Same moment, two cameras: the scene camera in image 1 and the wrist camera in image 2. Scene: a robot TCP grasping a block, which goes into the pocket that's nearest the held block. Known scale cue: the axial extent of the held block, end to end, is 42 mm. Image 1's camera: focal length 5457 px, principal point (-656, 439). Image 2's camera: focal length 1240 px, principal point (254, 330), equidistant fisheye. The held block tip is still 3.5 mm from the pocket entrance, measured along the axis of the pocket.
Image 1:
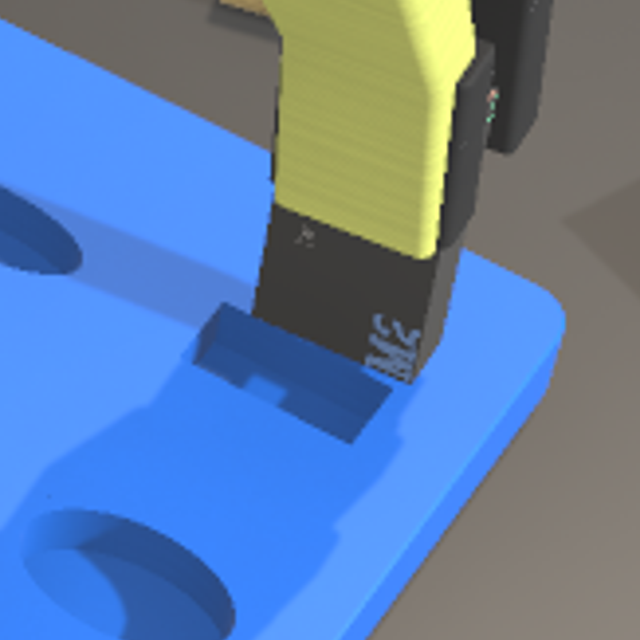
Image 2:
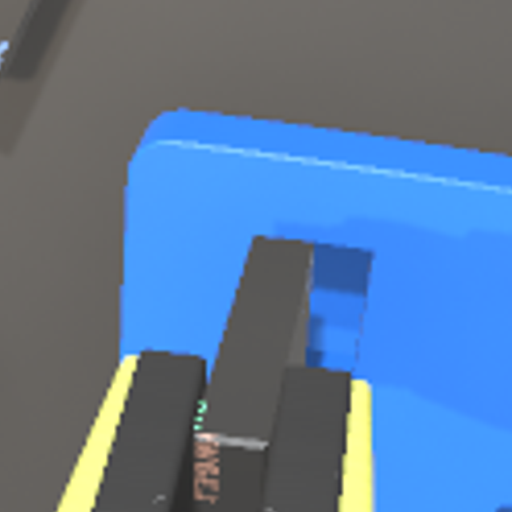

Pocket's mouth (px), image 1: (286, 372)
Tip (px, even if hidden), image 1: (345, 331)
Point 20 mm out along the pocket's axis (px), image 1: (312, 258)
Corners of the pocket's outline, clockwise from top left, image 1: (223, 301), (394, 388), (351, 445), (179, 357)
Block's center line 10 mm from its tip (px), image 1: (357, 272)
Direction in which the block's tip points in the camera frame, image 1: [0.00, 0.66, 0.76]
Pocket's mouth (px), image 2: (326, 314)
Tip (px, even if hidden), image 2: (280, 299)
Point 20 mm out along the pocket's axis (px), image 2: (313, 398)
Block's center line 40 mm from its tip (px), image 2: (230, 498)
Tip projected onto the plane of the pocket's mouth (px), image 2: (283, 286)
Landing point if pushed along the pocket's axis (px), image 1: (340, 351)
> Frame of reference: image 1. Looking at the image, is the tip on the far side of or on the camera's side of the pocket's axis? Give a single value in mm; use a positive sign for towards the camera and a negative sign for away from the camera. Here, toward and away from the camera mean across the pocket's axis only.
-4.9
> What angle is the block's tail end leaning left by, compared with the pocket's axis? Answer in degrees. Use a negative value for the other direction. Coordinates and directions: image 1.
1
